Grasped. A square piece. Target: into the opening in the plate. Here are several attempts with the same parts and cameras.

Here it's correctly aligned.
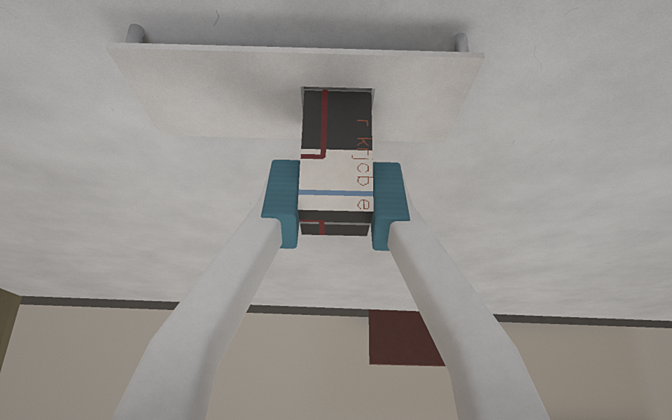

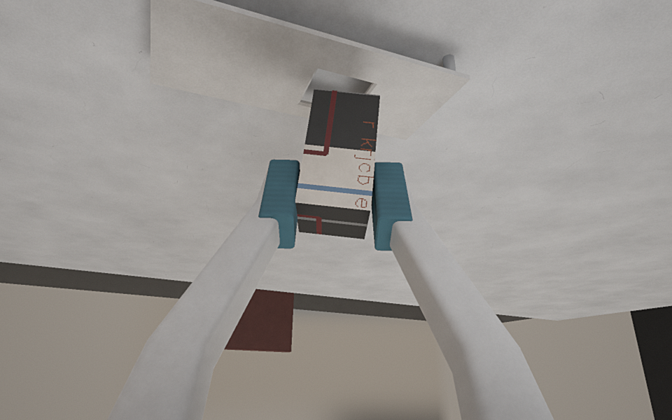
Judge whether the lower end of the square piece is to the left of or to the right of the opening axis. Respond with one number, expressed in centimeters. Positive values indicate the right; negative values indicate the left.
0.42
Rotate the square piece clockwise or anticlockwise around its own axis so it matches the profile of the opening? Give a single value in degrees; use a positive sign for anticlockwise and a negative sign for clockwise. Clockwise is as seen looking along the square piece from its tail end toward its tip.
-20
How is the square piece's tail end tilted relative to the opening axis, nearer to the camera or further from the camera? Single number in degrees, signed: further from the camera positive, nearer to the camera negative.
-5
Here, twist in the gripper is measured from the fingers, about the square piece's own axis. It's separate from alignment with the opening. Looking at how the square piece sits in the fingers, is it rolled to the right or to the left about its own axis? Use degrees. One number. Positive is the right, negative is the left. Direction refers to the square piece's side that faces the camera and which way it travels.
0
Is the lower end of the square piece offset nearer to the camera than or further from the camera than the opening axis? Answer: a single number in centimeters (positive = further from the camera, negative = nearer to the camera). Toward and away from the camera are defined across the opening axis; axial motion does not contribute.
-1.42
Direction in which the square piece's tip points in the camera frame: [0.11, -0.89, 0.44]

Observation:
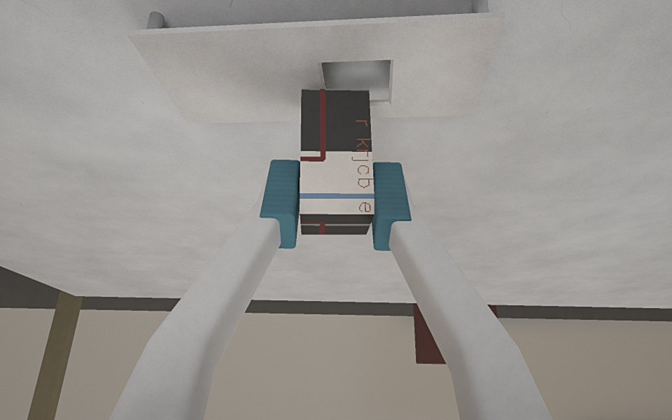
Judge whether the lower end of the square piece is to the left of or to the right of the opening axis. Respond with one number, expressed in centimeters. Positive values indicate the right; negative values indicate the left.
-0.87
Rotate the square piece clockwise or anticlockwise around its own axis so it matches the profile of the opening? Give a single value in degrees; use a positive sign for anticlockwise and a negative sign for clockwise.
7
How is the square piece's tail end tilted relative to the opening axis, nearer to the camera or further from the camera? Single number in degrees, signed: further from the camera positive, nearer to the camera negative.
3
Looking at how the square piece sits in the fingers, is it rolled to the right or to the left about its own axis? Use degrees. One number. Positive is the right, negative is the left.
2
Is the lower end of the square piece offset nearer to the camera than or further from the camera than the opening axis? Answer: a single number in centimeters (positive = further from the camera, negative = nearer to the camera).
0.36
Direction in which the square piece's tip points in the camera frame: [-0.01, -0.94, 0.33]

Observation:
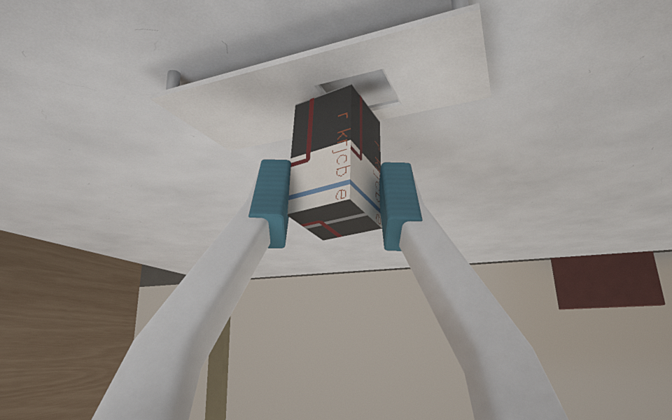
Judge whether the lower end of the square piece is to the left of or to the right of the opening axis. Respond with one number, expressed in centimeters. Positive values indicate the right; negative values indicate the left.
-0.85
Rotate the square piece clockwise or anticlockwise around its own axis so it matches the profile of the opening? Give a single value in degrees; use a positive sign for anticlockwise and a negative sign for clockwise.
-8
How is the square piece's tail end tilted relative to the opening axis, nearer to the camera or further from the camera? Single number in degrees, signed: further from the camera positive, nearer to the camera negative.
-10
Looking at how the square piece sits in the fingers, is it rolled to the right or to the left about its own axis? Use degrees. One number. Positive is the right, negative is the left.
-31
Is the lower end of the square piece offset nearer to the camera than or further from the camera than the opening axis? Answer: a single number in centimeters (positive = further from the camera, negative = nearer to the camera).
0.26
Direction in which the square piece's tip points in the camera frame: [0.03, -0.89, 0.46]
